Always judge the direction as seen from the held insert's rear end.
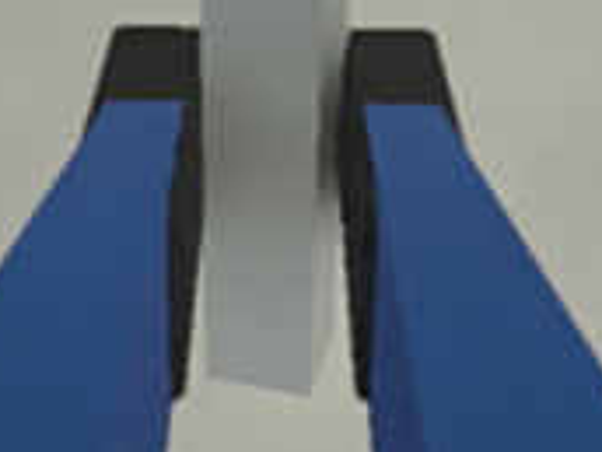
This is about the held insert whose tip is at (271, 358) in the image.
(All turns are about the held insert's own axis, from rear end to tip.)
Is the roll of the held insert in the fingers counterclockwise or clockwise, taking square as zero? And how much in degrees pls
Clockwise, 15.6°
